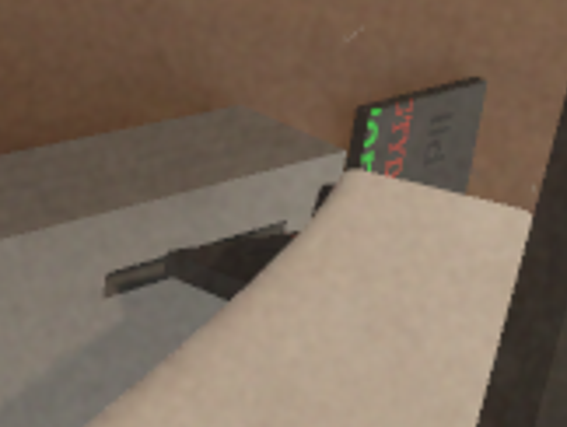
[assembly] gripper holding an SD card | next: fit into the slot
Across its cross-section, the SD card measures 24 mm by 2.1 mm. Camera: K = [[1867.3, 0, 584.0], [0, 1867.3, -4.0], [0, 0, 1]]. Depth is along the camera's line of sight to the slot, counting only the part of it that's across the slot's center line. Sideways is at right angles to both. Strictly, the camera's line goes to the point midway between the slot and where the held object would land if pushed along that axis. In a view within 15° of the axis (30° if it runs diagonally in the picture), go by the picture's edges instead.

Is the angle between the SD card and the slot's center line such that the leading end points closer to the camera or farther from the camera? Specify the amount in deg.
Farther, 1°

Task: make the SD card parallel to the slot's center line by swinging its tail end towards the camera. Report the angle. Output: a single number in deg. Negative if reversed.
-1

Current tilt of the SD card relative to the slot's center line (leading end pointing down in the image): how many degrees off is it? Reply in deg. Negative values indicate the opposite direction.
3

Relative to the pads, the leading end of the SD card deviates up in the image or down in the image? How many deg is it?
Unclear from this view: somewhere between 14° up and 16° down. I'd look again from closer, or from another side.

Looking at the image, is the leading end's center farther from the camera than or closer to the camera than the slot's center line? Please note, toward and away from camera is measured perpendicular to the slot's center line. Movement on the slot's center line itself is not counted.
Closer

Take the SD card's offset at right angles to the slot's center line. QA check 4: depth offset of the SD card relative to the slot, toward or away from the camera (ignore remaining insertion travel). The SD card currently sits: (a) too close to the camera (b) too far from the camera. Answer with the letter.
a

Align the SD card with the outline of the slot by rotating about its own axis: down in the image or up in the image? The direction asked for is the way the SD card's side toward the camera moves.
Down

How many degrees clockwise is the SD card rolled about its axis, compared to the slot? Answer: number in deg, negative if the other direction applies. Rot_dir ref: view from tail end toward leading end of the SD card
6

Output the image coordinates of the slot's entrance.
(199, 257)

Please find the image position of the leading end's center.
(254, 247)

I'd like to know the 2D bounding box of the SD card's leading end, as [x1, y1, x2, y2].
[161, 224, 336, 273]

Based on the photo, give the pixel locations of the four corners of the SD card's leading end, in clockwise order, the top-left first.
(166, 249), (336, 224), (332, 244), (161, 273)

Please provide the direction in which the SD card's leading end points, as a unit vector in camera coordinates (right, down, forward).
[-0.84, -0.24, 0.49]

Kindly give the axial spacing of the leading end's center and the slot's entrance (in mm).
6.6 mm
